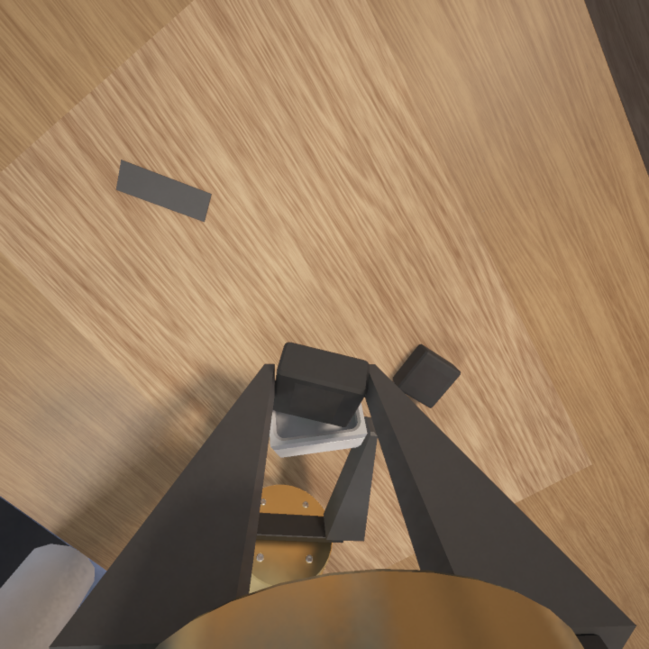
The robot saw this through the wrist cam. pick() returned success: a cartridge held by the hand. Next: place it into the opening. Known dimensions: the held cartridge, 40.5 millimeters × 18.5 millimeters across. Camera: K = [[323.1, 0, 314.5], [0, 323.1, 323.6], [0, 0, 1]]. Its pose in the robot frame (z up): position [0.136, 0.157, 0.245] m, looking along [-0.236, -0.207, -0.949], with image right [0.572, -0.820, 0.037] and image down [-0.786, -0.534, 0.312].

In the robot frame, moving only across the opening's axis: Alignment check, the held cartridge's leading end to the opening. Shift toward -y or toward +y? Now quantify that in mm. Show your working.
Move to the right ≈ 1.8 mm, along [0.59, -0.81, 0.06]
Move toward the bottom of the picture ≈ 3.2 mm, along [-0.57, -0.36, 0.74]
y: 1.8 × -0.81 + 3.2 × -0.36 = -2.6 mm
=> 2.6 mm -y
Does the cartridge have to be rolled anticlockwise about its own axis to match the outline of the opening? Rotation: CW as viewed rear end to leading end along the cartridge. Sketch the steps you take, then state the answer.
Across its leading end, its midline runs from (277, 395) to (346, 412)
Matched to the opening, that would run from (276, 406) to (345, 402)
So it's rolled about 18° clockwise
=> yes
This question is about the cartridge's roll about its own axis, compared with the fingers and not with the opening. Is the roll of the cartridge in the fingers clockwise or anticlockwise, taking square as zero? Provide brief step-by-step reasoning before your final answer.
Across its leading end, its midline runs from (277, 395) to (346, 412)
Square in the fingers, that would run from (276, 402) to (346, 406)
So it's rolled about 11° clockwise
=> clockwise
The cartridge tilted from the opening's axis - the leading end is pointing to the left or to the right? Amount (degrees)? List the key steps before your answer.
Leading end at (311, 404)
30 mm back along its center line: (322, 374)
If it were straight, that would be at (309, 386)
The difference has a component of 12.7 px to the right
At about 2.2 px/mm, that's 12.7 / 2.2 = 5.8 mm
Its rear end leans asin(5.8 / 30) = 11° that way, so its leading end points to the left
=> 11° left
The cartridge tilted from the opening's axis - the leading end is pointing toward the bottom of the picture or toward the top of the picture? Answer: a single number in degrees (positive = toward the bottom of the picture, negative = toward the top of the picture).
11
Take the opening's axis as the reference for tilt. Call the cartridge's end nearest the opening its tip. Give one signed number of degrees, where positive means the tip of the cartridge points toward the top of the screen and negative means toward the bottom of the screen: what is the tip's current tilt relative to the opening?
-11
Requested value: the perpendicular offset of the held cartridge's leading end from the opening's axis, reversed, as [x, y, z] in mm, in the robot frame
[-0.8, -2.6, 2.5]
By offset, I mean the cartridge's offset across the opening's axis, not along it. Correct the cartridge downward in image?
Yes
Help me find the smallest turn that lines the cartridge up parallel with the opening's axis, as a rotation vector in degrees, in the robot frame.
[0, -13, 9]
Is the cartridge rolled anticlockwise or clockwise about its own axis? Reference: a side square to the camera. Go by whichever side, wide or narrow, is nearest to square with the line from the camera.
anticlockwise
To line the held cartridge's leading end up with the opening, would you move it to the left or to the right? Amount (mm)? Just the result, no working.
1.8 mm right
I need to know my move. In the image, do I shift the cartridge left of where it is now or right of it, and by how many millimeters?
Right of it, 1.8 mm
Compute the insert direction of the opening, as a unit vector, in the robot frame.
[-0.57, -0.47, -0.67]
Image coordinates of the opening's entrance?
(315, 412)
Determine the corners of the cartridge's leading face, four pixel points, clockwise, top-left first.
(281, 383), (347, 399), (344, 426), (273, 409)
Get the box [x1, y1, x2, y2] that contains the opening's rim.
[274, 388, 359, 438]
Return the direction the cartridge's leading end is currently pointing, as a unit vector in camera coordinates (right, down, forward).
[-0.17, 0.64, 0.75]
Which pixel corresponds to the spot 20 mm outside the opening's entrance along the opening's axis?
(314, 402)
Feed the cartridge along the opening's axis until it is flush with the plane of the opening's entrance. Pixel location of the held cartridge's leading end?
(312, 406)
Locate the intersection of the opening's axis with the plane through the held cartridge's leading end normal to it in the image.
(315, 410)
